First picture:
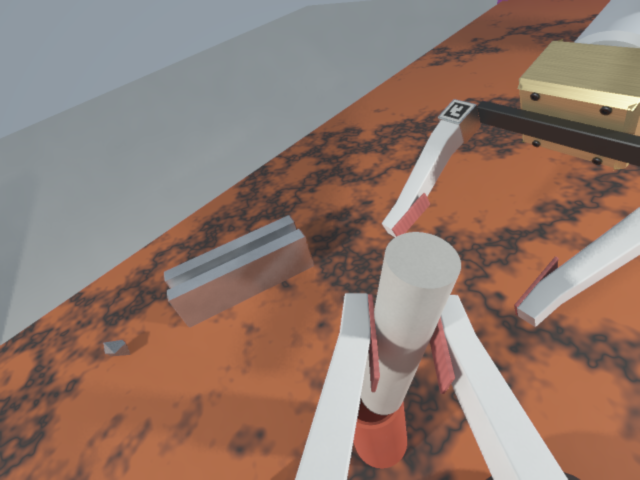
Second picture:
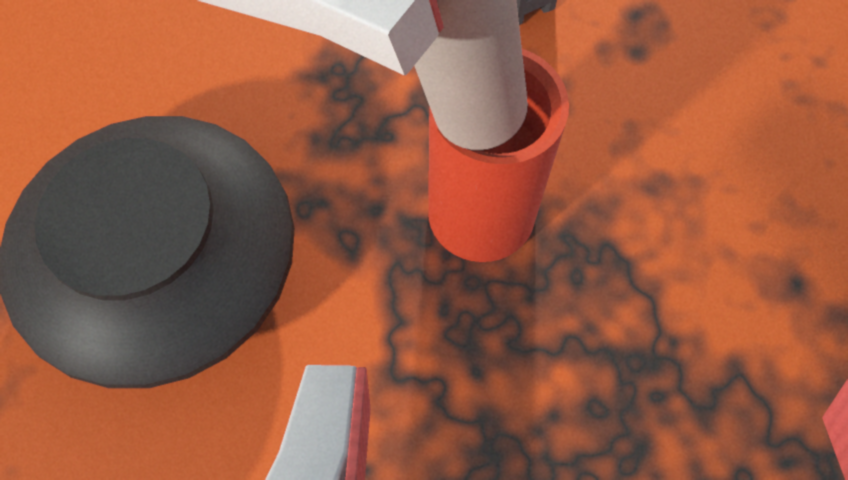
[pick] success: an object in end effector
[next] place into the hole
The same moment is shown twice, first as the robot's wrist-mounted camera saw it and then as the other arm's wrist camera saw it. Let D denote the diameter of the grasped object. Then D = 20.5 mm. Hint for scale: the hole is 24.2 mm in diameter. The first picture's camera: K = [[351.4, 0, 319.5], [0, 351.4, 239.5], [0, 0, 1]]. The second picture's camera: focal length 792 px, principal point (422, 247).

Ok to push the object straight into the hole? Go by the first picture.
No. Swing the object's rear end 11 degrees left and 5 degrees to the far side, pivoting on its lower end. Shift the object 6 mm left and 2 mm to the far side. Then push it straight in.
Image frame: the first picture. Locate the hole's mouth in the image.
(369, 394)
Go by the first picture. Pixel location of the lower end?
(381, 391)
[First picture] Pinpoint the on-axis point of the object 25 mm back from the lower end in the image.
(388, 368)
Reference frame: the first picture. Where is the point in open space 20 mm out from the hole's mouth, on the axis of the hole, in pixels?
(364, 375)
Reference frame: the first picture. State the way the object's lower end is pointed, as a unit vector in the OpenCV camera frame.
[0.01, 0.69, 0.72]
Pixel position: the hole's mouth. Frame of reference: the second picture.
(499, 102)
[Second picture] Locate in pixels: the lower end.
(480, 105)
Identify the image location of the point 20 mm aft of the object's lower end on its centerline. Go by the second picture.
(469, 61)
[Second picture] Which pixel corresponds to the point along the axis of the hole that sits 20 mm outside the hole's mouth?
(507, 48)
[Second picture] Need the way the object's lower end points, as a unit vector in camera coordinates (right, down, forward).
[0.17, 0.27, 0.95]
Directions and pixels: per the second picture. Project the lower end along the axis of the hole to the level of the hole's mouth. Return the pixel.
(478, 118)
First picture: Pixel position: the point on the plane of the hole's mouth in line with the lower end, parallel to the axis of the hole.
(382, 396)
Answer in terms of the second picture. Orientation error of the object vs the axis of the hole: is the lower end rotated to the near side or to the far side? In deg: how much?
Far side, 8 degrees
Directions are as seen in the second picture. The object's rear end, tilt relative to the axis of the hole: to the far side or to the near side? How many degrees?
Near side, 8 degrees
